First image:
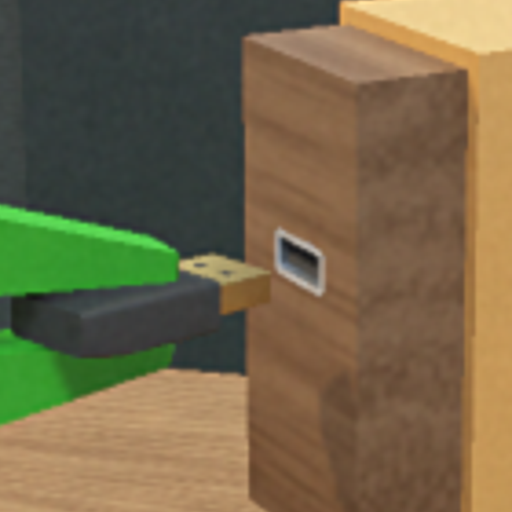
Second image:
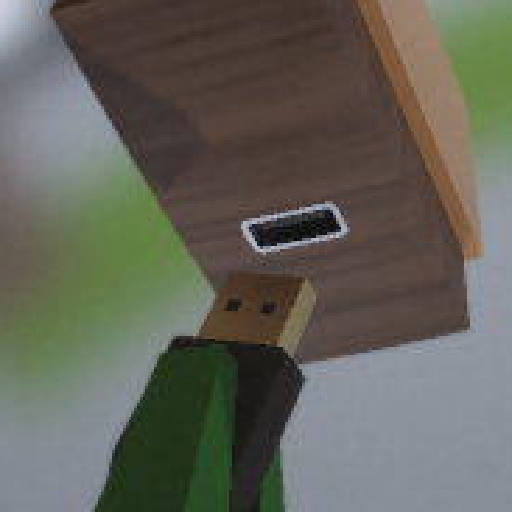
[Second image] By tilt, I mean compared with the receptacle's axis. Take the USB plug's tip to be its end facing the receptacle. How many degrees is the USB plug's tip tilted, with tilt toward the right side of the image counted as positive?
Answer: 15°
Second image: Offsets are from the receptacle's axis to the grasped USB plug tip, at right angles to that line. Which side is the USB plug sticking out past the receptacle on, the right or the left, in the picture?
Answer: left
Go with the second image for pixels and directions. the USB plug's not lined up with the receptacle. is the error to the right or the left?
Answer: to the left
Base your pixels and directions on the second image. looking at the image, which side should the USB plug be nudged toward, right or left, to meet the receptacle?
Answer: right
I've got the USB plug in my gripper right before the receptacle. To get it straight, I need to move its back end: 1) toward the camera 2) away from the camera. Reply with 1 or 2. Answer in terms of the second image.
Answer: 1
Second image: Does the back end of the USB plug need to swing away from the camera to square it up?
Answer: No
